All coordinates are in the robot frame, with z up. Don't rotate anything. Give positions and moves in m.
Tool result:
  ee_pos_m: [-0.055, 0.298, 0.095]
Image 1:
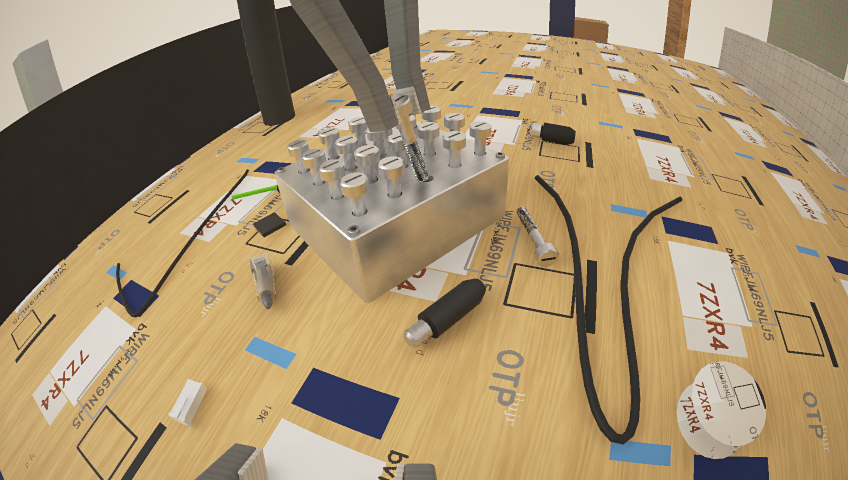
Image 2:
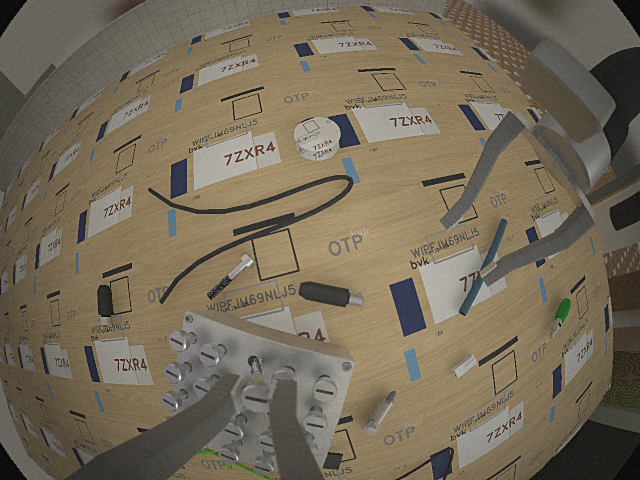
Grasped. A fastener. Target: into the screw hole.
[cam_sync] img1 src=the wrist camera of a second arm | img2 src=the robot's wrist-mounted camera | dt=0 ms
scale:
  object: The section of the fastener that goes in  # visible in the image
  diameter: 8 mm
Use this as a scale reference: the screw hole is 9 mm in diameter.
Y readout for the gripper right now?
0.298
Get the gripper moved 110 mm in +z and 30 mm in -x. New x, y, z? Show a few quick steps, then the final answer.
Now at [-0.055, 0.298, 0.095]
Move by [-0.030, 0.000, 0.110]
x: -0.055 - 0.030 = -0.085
y: 0.298 + 0.000 = 0.298
z: 0.095 + 0.110 = 0.205
=> [-0.085, 0.298, 0.205]
